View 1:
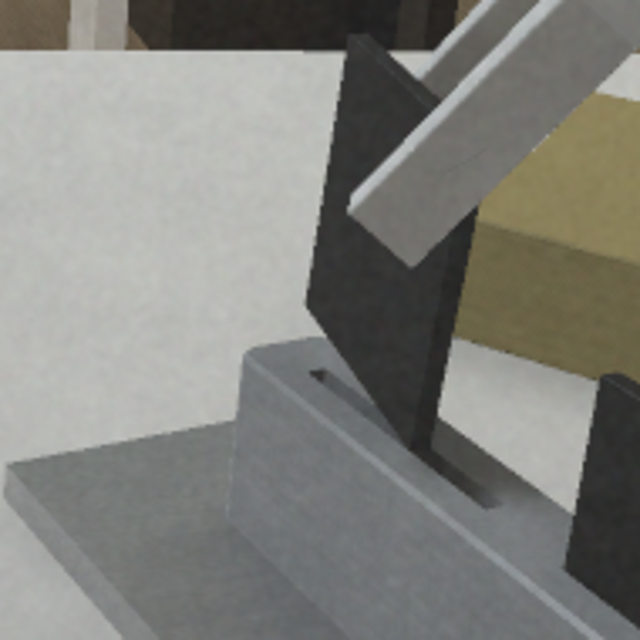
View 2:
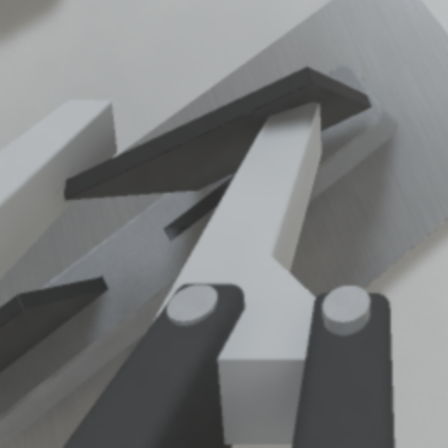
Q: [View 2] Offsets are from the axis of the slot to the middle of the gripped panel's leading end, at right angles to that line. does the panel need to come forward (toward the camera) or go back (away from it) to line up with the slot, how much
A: back, 7 mm

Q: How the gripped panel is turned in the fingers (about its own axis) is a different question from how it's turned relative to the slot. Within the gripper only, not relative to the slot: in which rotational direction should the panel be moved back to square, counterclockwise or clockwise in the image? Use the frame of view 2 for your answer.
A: Clockwise

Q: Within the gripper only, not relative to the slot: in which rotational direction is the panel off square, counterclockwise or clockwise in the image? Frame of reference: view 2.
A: Counterclockwise

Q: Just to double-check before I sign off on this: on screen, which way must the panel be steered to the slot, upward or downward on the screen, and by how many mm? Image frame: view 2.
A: Downward, 7 mm

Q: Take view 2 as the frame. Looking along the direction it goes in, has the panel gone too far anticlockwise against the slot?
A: No

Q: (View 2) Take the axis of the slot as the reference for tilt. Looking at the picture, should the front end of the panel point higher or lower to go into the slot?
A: lower

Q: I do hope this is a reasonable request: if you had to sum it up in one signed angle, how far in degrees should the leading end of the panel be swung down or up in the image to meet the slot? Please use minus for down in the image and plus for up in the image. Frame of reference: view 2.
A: -3°

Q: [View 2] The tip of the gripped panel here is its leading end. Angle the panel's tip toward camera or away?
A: away

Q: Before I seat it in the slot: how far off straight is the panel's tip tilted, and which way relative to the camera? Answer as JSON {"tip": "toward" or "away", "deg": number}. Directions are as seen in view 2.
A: {"tip": "toward", "deg": 2}
